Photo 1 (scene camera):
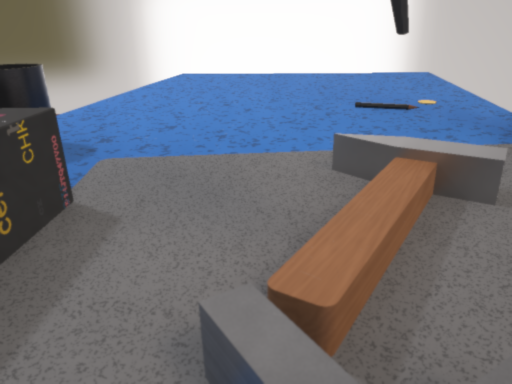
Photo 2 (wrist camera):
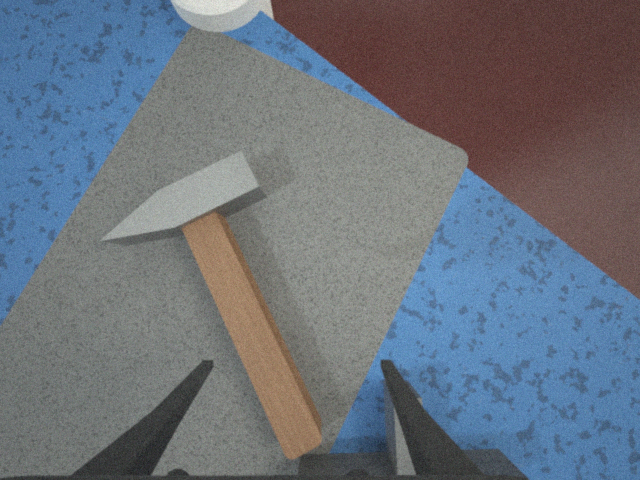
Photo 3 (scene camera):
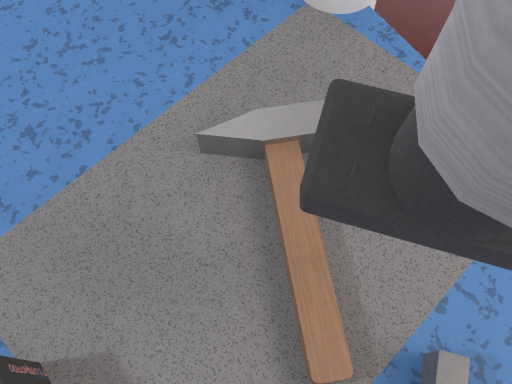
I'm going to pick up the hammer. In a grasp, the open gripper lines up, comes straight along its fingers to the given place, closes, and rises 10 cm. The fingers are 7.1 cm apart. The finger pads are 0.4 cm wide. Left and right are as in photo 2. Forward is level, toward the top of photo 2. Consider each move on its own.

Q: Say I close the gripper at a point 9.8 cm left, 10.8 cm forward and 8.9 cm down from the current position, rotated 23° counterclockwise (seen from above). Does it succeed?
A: No.

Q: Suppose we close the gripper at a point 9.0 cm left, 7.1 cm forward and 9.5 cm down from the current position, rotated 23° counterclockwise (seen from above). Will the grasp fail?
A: No.

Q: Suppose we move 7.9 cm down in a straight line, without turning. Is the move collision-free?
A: Yes.

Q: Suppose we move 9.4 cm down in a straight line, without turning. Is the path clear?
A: No.
